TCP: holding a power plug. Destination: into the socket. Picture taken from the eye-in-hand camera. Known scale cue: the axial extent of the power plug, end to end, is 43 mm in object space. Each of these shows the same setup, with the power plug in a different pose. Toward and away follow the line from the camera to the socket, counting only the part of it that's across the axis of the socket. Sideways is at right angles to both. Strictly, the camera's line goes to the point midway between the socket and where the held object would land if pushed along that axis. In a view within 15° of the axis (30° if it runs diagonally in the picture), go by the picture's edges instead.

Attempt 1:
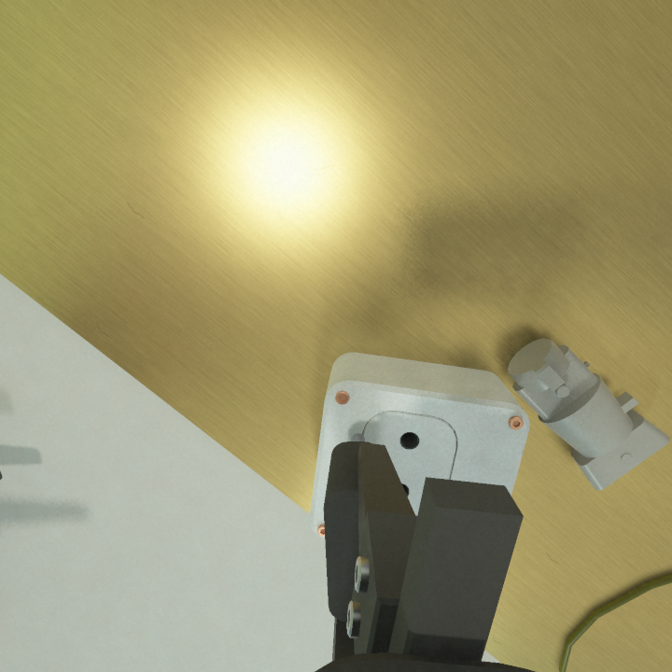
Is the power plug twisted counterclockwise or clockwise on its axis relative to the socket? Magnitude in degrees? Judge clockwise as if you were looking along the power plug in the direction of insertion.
Counterclockwise, 9°
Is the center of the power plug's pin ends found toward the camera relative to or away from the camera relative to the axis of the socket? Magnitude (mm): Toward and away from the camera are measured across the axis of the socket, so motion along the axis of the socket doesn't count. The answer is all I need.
Toward, 1.3 mm
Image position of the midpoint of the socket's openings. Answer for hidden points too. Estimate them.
(404, 466)

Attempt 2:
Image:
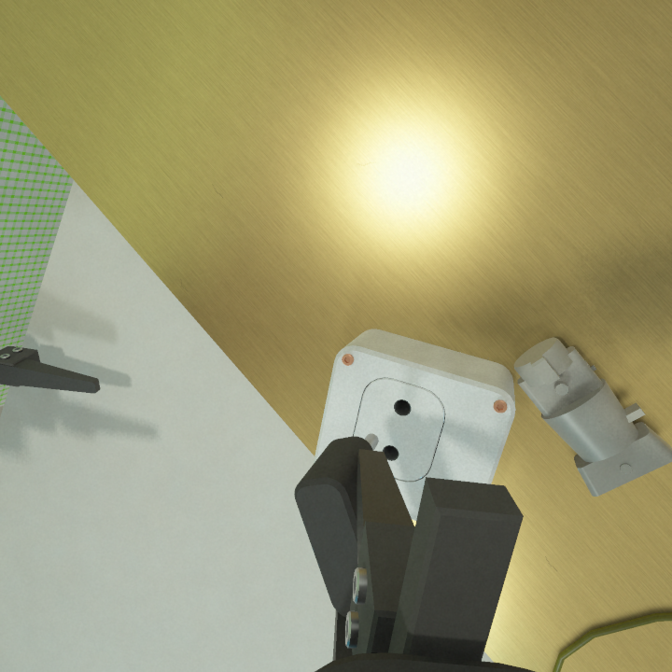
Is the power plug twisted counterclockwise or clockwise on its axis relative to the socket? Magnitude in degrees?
Counterclockwise, 31°
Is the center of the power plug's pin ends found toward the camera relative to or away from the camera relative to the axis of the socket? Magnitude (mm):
Away, 2.9 mm
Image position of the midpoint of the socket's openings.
(396, 430)

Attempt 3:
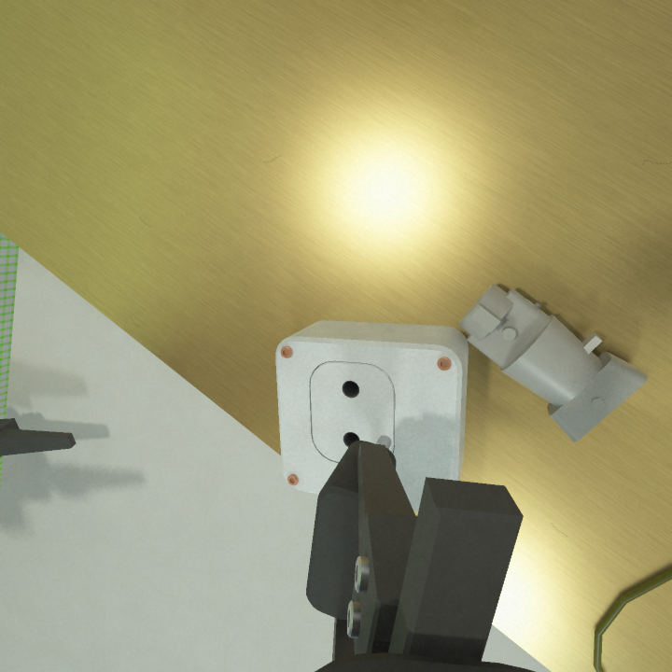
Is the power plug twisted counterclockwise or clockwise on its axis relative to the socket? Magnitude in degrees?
Clockwise, 9°
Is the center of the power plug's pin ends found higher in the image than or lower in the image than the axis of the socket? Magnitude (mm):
Lower, 12.1 mm
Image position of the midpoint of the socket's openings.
(351, 415)

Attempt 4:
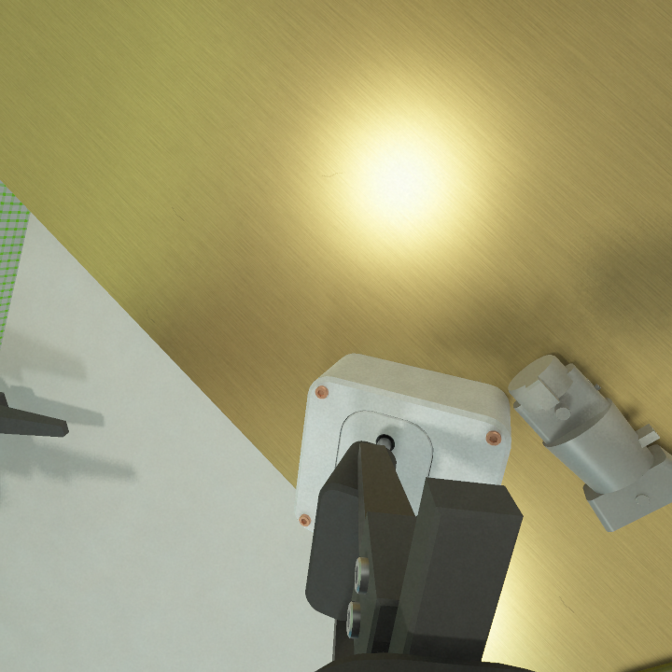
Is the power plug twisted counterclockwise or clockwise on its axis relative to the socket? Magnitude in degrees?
0°
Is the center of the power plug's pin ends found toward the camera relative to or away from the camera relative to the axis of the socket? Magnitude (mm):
0.0 mm
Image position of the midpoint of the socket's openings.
(380, 468)
